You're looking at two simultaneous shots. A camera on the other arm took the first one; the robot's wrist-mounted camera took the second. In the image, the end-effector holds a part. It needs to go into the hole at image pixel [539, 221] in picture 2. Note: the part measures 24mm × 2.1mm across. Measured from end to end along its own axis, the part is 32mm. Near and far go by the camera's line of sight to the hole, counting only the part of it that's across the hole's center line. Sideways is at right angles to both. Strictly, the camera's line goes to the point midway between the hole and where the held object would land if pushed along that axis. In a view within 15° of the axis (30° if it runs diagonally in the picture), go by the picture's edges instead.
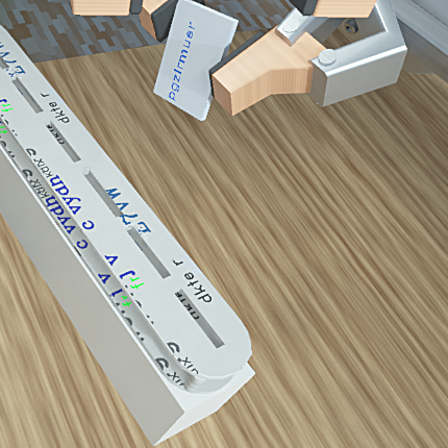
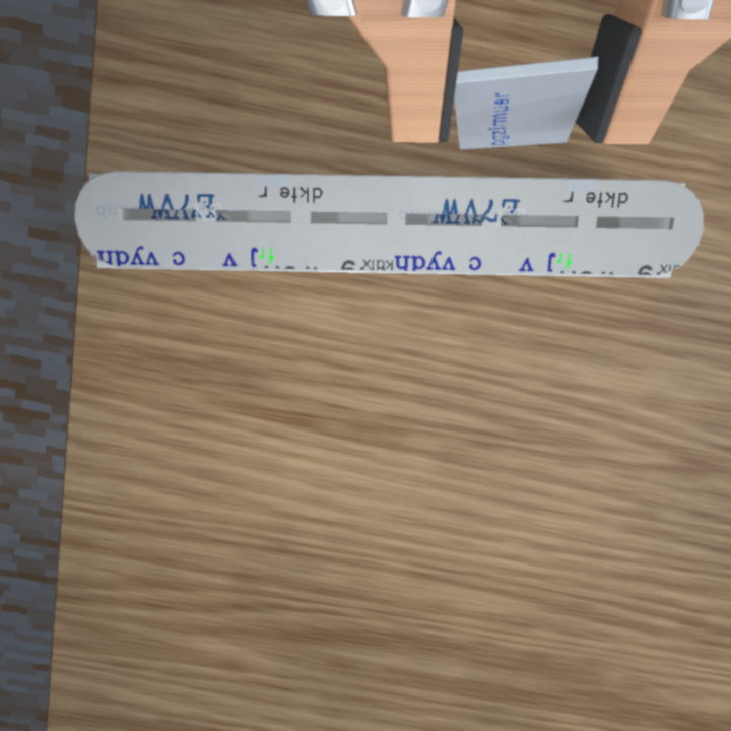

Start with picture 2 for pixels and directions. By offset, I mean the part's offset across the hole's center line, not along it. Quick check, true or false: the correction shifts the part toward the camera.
False
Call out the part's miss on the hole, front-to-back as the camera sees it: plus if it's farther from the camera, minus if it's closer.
-18.5 mm
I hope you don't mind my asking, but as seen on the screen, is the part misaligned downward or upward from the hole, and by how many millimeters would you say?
Upward, 22.9 mm
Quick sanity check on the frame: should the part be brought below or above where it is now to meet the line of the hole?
Below
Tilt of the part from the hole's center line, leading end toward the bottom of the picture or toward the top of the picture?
down
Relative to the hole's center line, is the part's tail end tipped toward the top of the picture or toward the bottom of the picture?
up
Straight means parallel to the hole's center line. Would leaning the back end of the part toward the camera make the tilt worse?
Yes
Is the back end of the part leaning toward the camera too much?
Yes
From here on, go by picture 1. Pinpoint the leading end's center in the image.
[178, 105]
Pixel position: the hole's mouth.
[147, 251]
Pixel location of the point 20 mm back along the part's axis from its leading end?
[195, 47]
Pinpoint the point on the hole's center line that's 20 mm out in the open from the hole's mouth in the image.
[163, 219]
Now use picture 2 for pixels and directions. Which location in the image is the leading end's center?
[511, 141]
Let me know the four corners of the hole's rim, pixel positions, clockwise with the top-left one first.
[501, 215], [578, 216], [577, 228], [500, 226]
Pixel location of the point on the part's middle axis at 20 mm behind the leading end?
[517, 102]
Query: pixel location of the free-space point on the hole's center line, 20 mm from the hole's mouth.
[564, 217]
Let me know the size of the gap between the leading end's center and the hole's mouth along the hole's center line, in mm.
45.7
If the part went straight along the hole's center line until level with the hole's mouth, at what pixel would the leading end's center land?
[467, 171]
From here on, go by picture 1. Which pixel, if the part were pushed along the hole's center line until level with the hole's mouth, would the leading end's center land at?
[142, 192]
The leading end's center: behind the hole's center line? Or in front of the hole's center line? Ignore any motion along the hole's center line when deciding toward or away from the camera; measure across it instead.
behind
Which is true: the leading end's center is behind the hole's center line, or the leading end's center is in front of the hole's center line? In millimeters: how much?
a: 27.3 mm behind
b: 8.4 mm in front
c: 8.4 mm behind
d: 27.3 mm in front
a
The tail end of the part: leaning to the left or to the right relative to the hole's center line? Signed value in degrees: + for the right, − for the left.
-6
